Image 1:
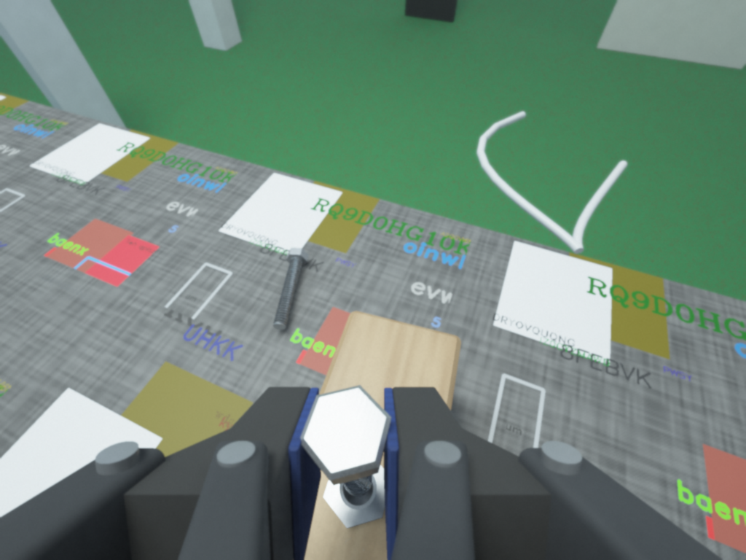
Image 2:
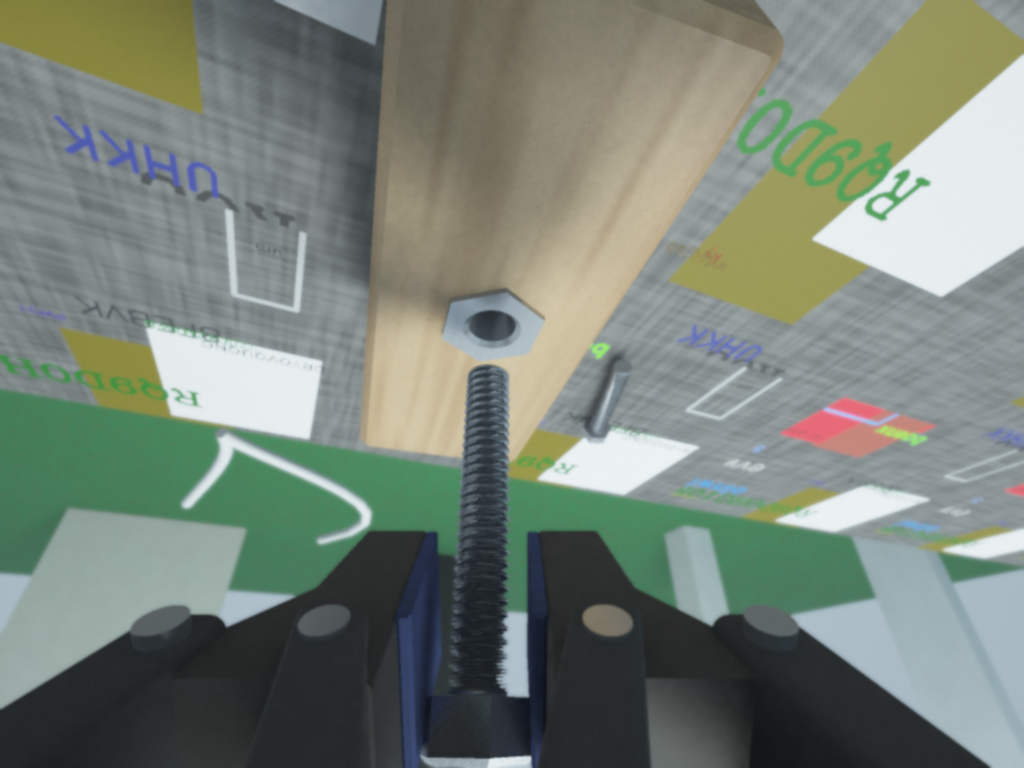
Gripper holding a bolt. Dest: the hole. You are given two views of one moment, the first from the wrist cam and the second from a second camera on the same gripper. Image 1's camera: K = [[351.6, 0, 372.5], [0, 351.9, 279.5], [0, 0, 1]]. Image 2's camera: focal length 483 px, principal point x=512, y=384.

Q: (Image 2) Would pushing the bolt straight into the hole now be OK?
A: Yes. It's lined up and straight, so slide it straight in.
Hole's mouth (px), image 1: x=357, y=487
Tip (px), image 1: x=358, y=480
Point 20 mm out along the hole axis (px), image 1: x=355, y=477
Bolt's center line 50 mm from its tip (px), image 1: x=348, y=437
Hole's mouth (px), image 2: x=492, y=330
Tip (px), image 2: x=488, y=375
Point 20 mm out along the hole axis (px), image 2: x=489, y=417
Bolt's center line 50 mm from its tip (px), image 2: x=477, y=698
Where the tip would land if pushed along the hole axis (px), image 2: x=489, y=331
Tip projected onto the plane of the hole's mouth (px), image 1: x=359, y=485
